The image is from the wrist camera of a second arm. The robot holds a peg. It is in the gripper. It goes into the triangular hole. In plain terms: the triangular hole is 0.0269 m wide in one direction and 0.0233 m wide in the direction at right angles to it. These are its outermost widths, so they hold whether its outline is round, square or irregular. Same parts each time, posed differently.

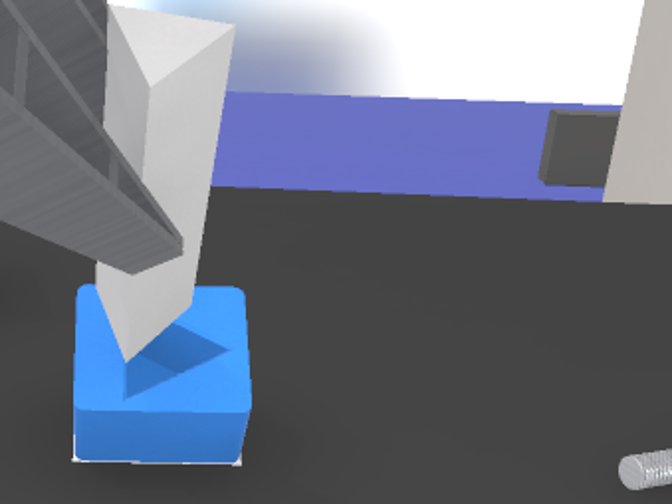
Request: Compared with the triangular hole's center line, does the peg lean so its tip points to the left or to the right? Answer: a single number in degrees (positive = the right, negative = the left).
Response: -1

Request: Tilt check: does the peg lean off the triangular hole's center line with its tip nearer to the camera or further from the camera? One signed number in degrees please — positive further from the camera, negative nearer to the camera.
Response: -2
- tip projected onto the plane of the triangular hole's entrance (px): (135,345)

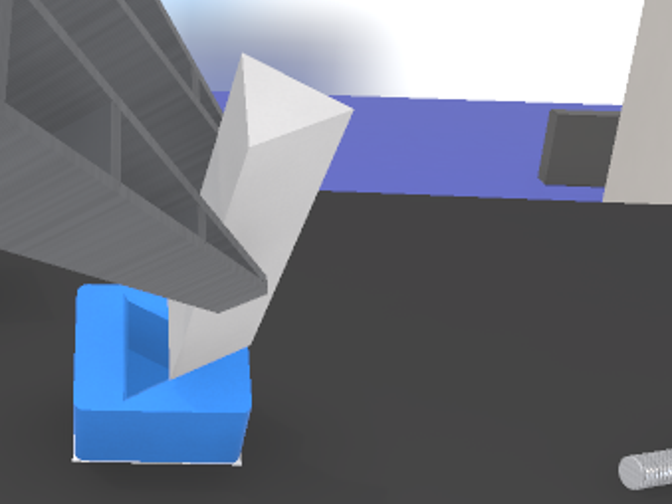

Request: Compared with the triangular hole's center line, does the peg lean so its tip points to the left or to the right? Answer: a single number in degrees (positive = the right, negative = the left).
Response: -7

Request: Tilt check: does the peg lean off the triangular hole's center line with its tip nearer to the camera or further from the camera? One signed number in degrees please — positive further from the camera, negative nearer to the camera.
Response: 1

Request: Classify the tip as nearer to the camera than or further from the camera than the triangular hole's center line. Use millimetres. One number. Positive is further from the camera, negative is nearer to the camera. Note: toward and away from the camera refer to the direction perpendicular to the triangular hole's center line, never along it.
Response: 1.3
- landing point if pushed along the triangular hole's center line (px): (195,345)

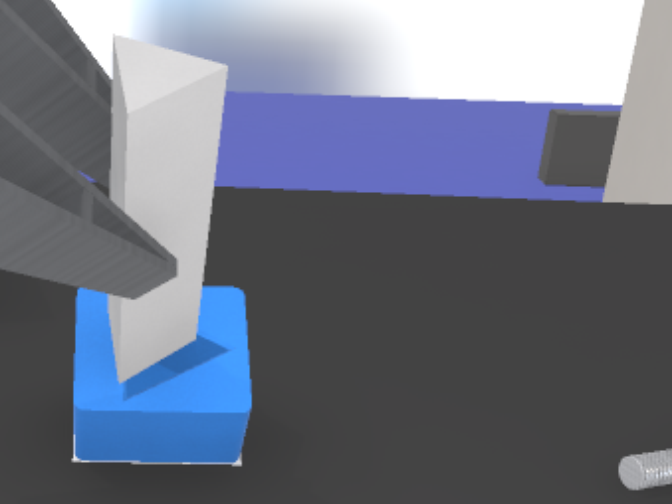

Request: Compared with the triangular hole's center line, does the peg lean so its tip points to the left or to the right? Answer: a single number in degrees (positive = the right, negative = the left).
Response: 1

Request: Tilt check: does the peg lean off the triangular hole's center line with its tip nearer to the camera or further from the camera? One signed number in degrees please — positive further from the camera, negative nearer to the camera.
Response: -4

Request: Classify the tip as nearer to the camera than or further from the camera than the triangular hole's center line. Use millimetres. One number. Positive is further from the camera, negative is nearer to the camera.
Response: -0.9
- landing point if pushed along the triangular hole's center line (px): (140,347)

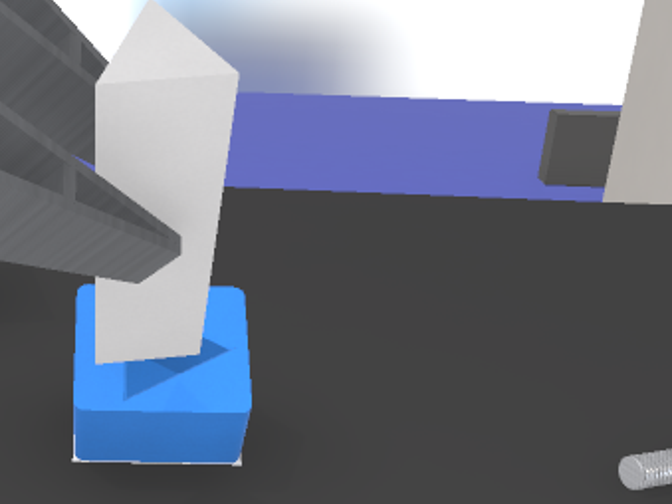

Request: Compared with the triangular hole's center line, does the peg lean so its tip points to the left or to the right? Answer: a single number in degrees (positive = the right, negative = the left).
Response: 0

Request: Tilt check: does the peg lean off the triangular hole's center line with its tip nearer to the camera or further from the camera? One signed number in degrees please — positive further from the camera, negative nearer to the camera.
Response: 0

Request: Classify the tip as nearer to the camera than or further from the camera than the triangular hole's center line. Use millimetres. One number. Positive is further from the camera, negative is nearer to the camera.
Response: -10.1
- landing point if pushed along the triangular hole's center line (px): (139,381)

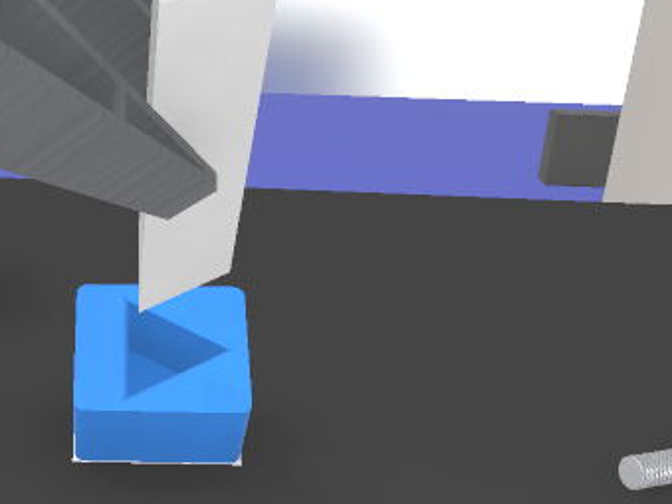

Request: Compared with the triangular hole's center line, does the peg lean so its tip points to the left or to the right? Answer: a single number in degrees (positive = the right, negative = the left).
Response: 0

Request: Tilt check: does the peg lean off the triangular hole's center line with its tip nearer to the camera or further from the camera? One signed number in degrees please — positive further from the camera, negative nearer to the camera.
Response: 0

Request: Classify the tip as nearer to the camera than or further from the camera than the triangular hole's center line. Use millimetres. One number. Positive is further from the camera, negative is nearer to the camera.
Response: 0.0
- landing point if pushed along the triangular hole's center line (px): (161,346)

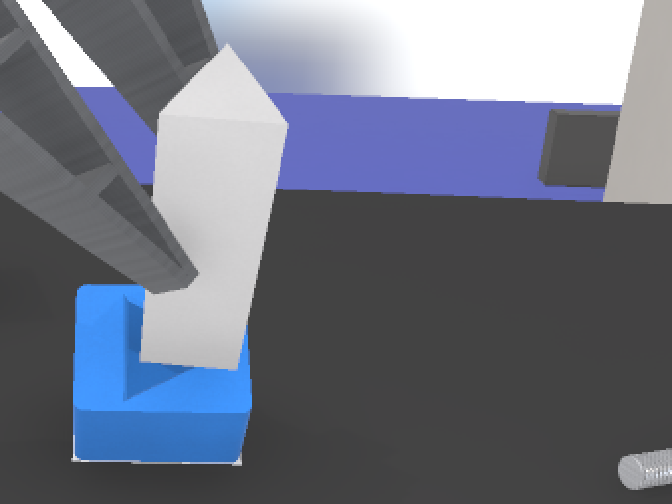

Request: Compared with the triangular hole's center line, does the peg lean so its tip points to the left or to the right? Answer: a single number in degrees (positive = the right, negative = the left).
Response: 0

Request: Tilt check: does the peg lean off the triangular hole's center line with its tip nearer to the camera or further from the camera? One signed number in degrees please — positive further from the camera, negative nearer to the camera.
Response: 0

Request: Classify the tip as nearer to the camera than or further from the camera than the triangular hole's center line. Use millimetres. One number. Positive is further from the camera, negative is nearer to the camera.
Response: 0.9
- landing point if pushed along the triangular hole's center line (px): (189,346)

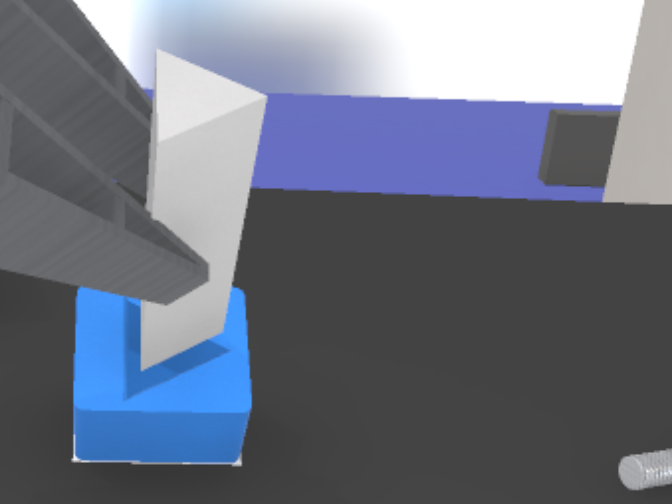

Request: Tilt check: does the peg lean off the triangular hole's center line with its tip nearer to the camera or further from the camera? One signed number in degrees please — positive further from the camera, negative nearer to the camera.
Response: 3

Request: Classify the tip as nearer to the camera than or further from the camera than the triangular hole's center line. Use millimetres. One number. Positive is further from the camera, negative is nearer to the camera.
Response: 3.9
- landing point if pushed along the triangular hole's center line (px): (167,332)

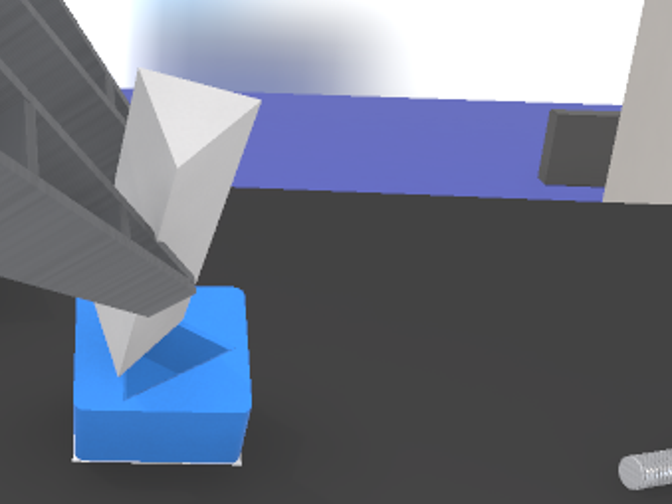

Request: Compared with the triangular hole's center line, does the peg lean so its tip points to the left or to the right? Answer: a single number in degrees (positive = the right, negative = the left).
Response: -6

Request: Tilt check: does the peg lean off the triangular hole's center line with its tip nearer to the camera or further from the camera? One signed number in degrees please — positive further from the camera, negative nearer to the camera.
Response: 6

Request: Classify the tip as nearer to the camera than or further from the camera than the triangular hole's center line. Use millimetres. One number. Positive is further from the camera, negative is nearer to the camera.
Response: 2.2
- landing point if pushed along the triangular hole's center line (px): (130,336)
